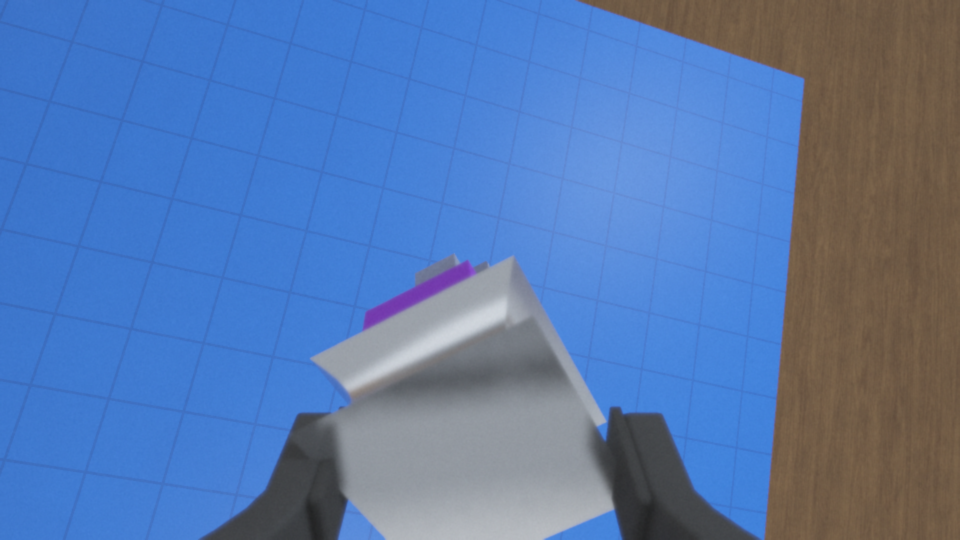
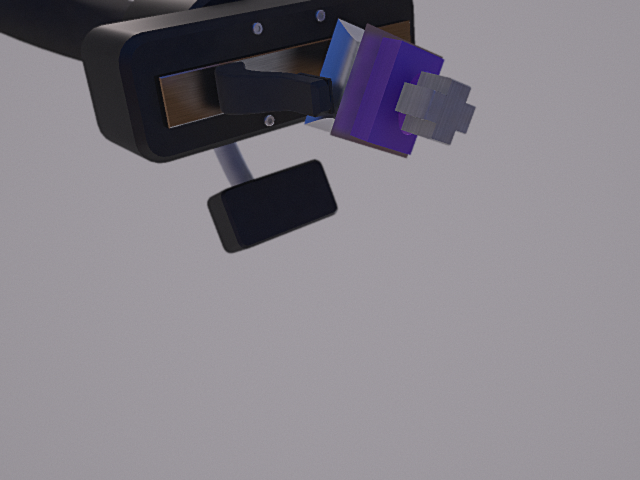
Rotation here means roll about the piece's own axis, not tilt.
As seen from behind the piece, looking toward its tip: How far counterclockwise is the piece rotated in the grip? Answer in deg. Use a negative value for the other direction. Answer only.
+28
